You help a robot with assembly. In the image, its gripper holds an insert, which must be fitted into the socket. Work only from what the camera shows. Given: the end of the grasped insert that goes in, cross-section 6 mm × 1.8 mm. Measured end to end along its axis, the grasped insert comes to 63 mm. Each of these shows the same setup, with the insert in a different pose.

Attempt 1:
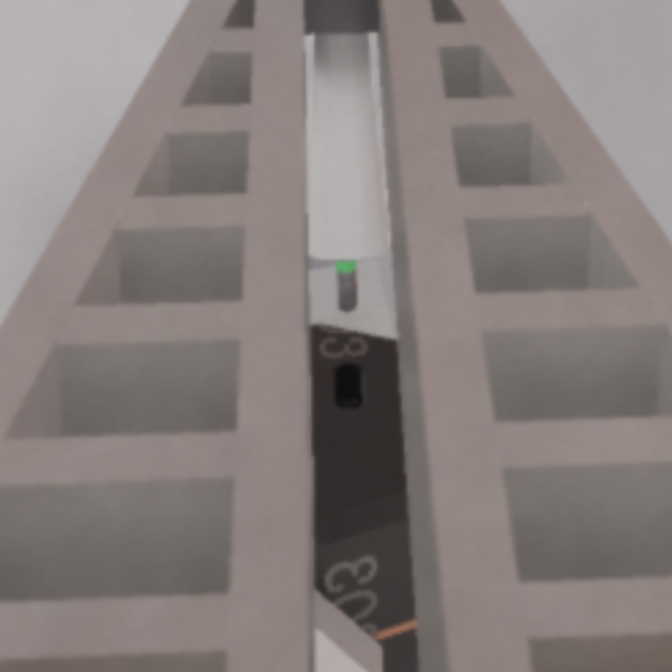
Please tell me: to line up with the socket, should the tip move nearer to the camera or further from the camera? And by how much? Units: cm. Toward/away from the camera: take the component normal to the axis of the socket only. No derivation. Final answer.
0.00 cm

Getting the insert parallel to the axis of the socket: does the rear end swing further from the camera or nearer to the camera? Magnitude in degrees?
0.0°

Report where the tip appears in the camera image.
(346, 292)

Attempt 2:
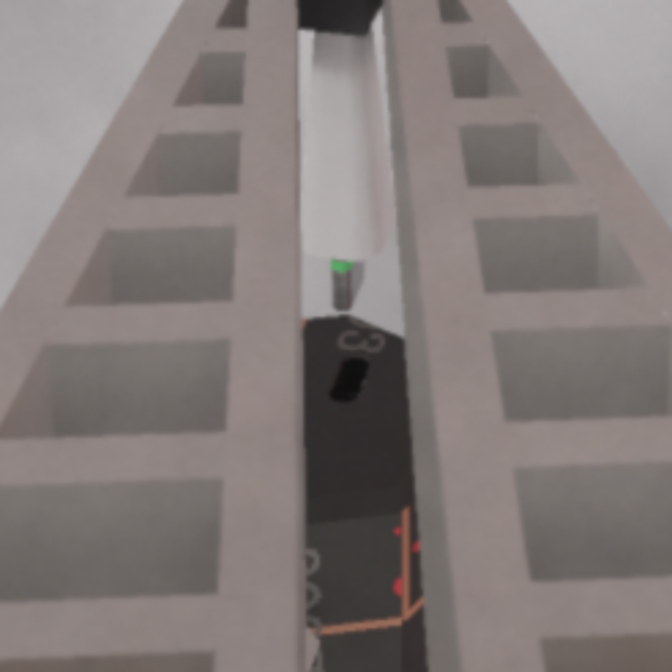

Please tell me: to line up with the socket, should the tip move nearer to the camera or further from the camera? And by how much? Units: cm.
0.02 cm further

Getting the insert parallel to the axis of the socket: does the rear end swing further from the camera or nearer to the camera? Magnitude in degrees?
0.0°

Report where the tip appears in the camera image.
(348, 292)
